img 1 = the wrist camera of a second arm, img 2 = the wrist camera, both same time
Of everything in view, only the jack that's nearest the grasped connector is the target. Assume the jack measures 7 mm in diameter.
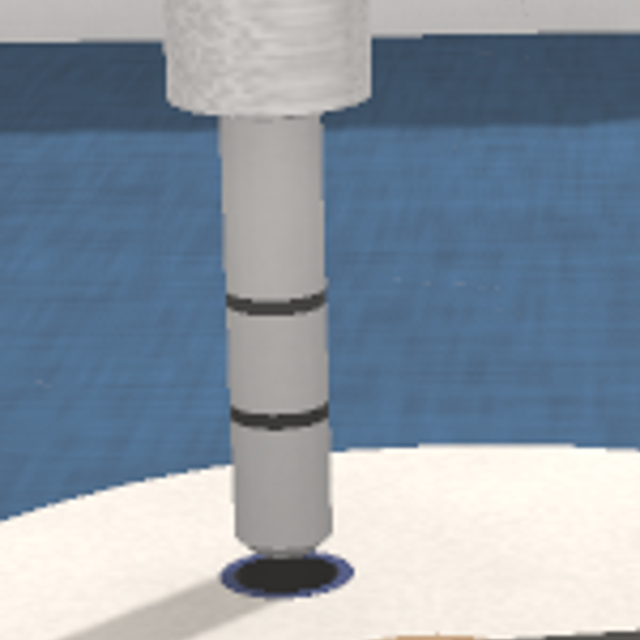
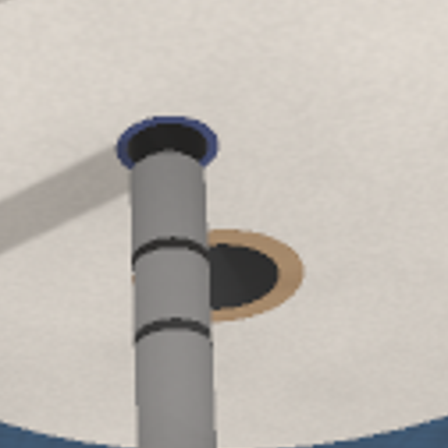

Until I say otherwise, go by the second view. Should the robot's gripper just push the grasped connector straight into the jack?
Yes. It's lined up and straight, so push it straight in.
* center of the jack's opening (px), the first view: (286, 574)
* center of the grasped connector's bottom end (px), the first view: (284, 545)
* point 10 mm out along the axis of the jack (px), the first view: (280, 428)
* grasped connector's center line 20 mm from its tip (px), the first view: (274, 249)
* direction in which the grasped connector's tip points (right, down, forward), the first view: [0.03, 0.96, 0.26]
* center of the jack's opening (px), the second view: (167, 147)
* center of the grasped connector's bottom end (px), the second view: (167, 166)
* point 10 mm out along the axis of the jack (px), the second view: (170, 249)
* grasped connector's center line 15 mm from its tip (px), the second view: (172, 321)
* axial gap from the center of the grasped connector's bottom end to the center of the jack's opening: 1.9 mm
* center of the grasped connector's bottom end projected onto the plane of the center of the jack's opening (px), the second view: (166, 147)
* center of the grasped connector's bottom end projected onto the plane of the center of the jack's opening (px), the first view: (285, 573)
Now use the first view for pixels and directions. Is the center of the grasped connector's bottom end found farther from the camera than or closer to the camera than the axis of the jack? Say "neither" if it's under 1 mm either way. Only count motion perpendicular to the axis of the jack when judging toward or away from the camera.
neither
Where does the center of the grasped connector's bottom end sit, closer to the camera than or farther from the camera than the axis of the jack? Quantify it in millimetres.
0.1 mm farther
